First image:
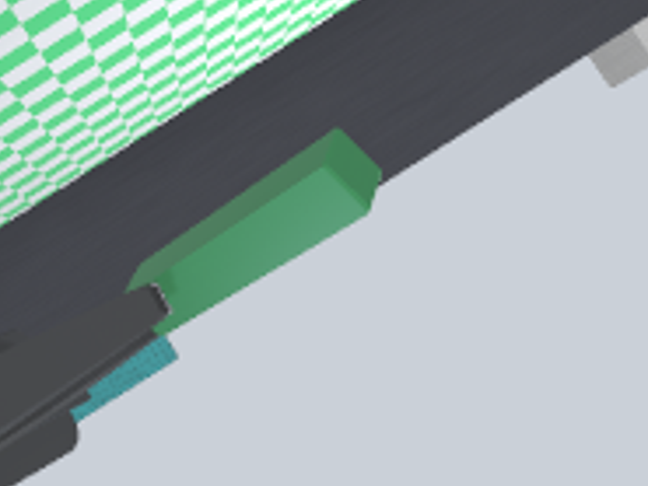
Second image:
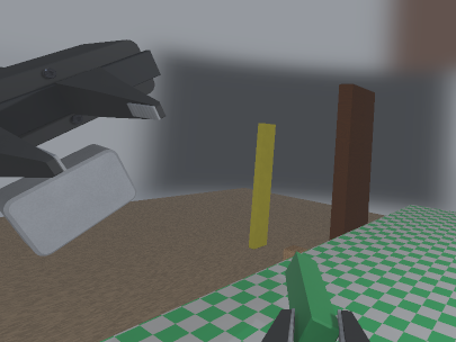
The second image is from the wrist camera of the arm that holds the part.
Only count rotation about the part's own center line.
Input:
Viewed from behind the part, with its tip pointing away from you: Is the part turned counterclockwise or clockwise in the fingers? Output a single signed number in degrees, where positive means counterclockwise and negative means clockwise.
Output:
-28

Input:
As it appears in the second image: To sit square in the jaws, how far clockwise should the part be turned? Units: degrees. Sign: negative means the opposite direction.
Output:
-28

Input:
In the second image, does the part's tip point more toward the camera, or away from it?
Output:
Away

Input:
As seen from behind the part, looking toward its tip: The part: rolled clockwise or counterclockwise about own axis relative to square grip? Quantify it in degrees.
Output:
Clockwise, 28°
